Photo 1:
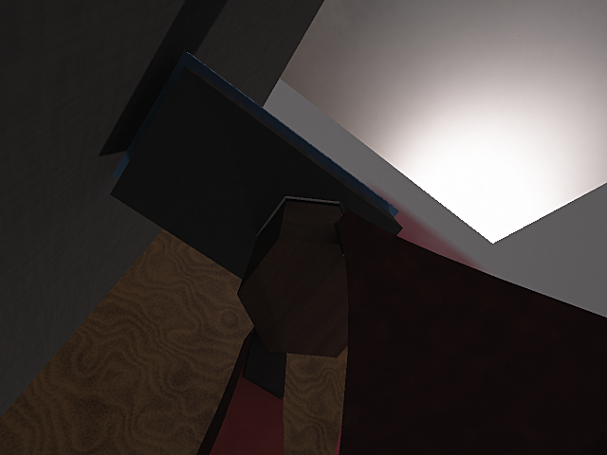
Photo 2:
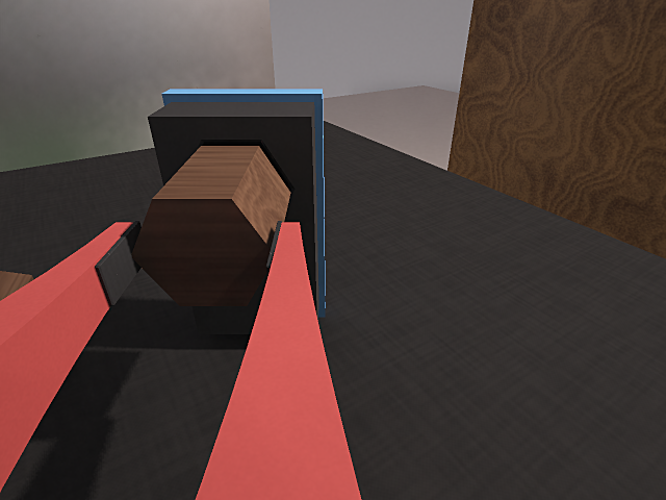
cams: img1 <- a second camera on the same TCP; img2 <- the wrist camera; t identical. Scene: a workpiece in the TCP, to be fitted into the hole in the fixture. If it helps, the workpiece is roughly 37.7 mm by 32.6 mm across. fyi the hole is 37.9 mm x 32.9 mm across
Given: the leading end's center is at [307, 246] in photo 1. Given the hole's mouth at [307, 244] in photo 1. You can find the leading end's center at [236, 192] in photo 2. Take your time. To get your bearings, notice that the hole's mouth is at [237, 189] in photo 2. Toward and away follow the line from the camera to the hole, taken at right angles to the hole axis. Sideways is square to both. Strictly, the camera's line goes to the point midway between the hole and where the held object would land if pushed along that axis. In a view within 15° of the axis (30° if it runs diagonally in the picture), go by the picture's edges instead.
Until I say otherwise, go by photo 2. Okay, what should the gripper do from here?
It's lined up and straight, so slide it straight in.
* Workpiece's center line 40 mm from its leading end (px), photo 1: [309, 299]
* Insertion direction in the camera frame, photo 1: [0.00, -0.29, 0.96]
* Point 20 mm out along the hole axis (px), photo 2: [224, 214]
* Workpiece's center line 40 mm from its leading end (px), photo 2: [204, 254]
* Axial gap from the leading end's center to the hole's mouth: 3.0 mm
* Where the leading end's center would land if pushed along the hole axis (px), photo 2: [238, 189]
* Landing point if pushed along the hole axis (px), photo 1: [307, 244]
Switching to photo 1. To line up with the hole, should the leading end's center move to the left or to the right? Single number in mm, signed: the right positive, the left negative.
0.1
